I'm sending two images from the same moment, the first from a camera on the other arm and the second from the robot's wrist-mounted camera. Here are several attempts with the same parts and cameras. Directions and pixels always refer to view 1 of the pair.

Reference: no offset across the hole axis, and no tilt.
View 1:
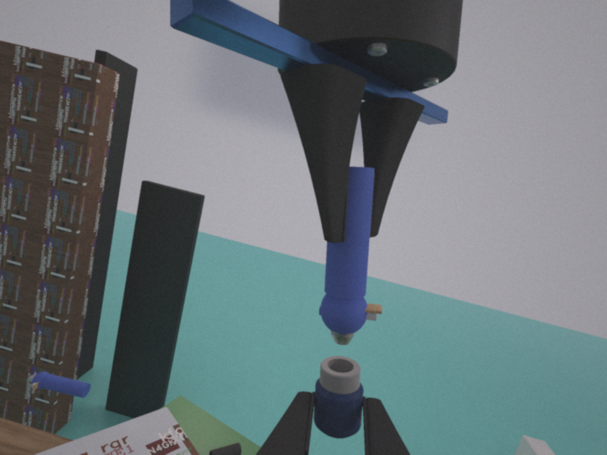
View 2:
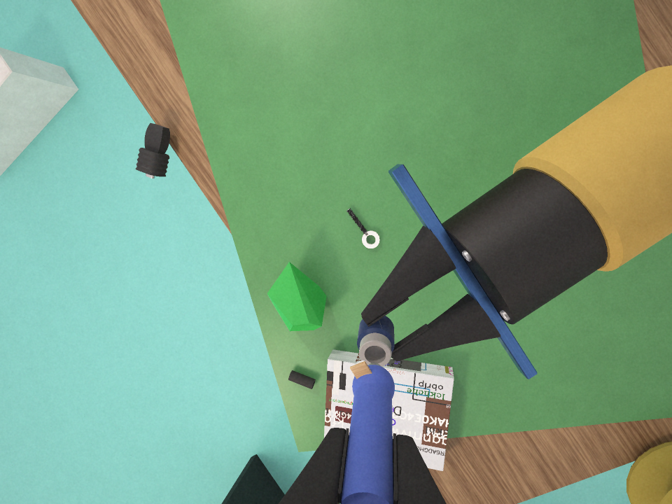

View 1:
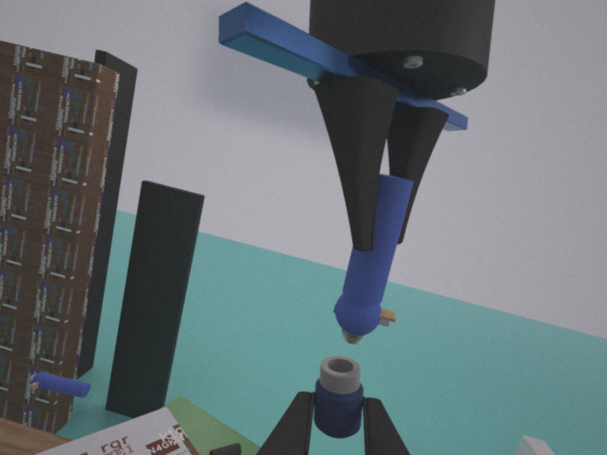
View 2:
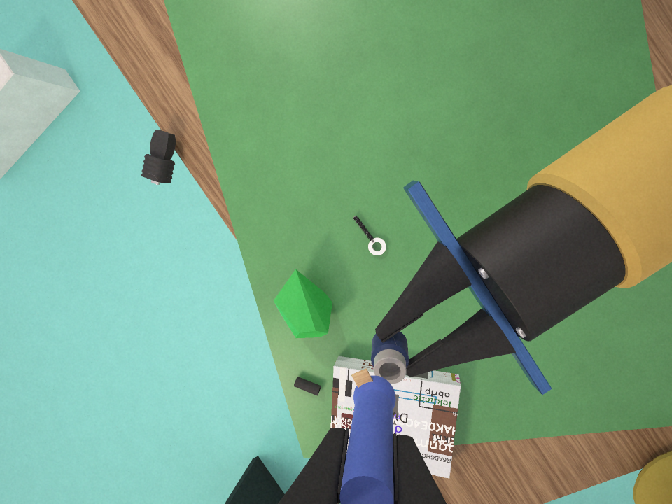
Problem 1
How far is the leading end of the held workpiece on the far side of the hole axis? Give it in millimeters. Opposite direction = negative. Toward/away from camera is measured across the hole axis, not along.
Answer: 5.3
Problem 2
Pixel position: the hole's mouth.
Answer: [340, 365]
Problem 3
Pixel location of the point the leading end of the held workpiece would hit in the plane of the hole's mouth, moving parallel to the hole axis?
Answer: [349, 359]

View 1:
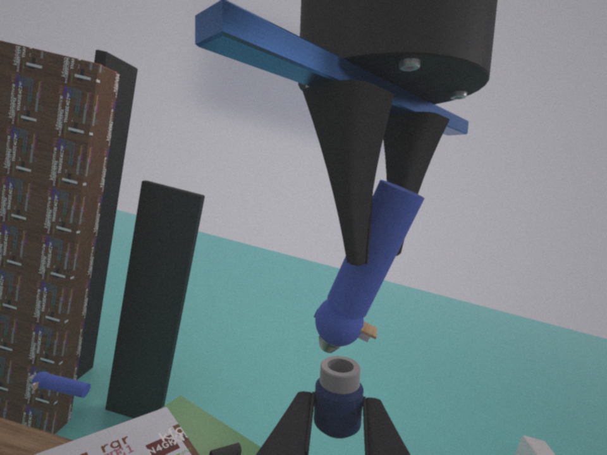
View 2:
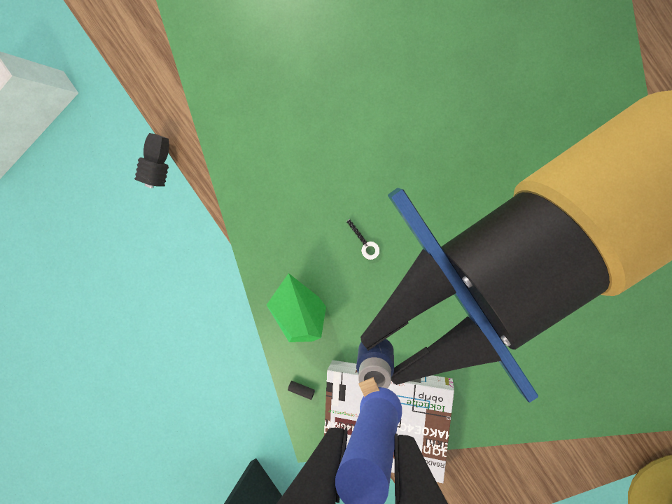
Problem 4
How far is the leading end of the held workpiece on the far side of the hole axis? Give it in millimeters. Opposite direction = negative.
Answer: -1.4
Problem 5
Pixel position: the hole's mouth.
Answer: [340, 365]
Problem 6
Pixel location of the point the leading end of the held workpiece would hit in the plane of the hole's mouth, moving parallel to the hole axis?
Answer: [325, 365]

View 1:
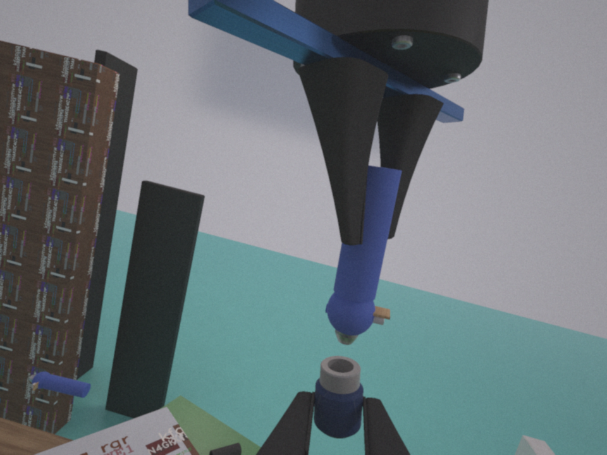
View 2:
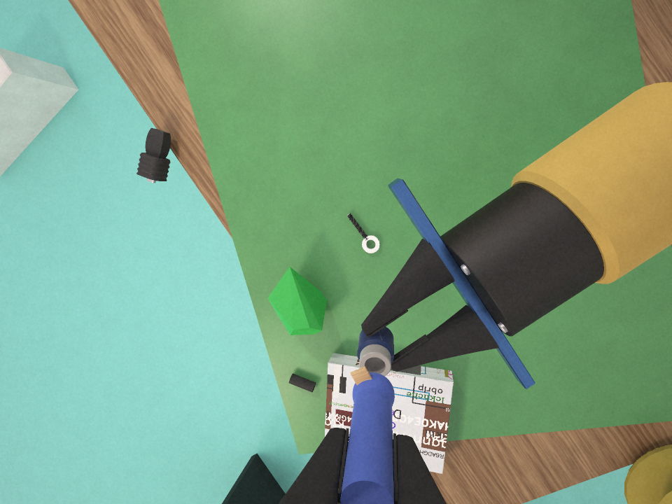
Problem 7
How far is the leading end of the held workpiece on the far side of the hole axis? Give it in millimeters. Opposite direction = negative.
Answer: -0.8
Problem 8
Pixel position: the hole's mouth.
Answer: [340, 365]
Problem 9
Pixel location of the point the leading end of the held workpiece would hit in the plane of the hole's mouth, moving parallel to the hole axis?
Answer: [343, 366]

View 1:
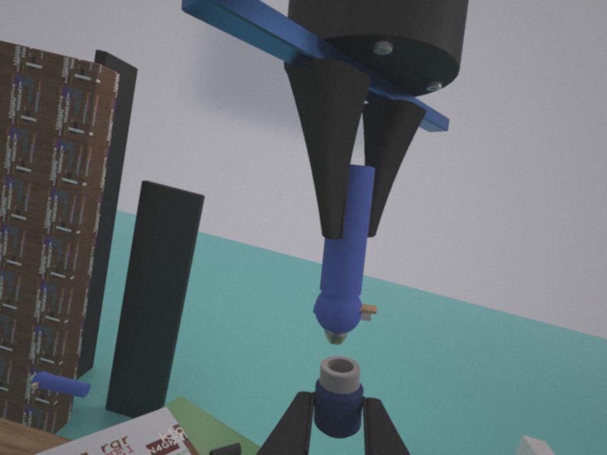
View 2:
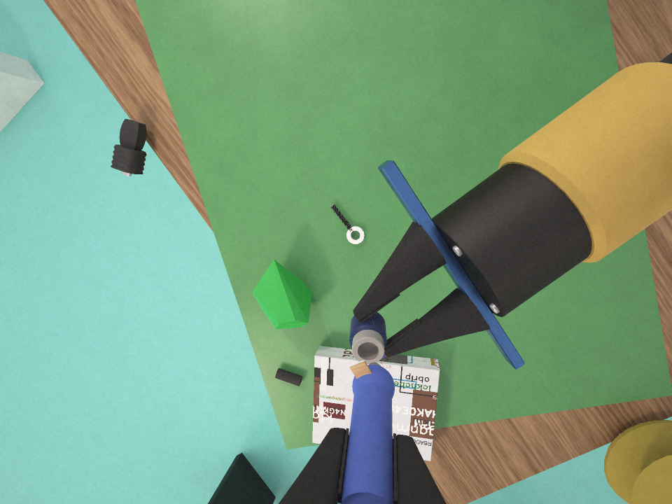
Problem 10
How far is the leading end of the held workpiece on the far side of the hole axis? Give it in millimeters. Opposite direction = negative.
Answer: -1.5
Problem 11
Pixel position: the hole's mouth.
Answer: [340, 365]
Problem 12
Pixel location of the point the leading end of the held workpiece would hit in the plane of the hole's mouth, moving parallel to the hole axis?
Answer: [333, 366]
